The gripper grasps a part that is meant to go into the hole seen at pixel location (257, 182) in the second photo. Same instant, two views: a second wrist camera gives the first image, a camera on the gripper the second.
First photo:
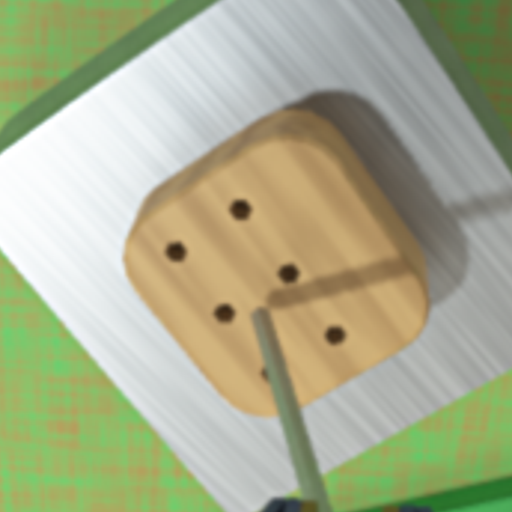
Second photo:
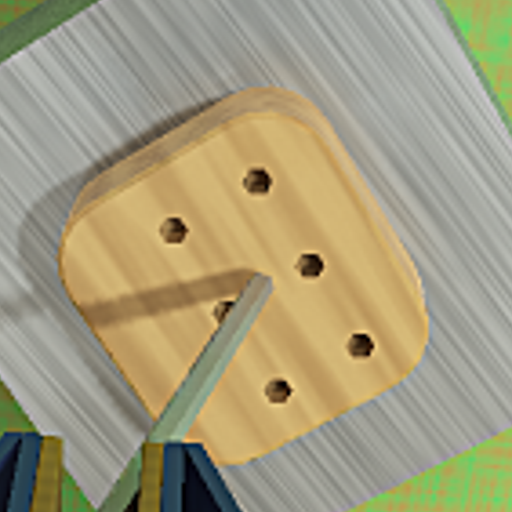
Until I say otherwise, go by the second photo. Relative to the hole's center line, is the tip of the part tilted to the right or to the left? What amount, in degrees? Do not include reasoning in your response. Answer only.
11° right
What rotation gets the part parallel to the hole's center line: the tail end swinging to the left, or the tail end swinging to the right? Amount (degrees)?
11° right
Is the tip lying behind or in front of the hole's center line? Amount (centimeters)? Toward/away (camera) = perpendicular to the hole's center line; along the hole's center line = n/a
1.1 cm behind
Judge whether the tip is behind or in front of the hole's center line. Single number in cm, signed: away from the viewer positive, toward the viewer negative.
1.1
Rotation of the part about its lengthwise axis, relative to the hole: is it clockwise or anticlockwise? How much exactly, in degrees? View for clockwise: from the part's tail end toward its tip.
Can't tell exactly from this view: somewhere between 22° clockwise and 10° anticlockwise. I'd look again from closer, or from another side.
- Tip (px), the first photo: (260, 315)
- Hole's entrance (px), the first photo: (271, 373)
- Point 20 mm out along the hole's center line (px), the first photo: (263, 443)
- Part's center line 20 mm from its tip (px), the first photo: (280, 382)
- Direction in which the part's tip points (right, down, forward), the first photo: [-0.22, -0.55, 0.80]
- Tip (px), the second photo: (261, 284)
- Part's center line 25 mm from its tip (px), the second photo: (210, 365)
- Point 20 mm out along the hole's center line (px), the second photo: (253, 239)
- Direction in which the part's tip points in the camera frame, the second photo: [0.26, -0.41, 0.87]
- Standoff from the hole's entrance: 0.3 cm
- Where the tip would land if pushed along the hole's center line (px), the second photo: (262, 274)
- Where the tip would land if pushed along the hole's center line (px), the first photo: (262, 305)
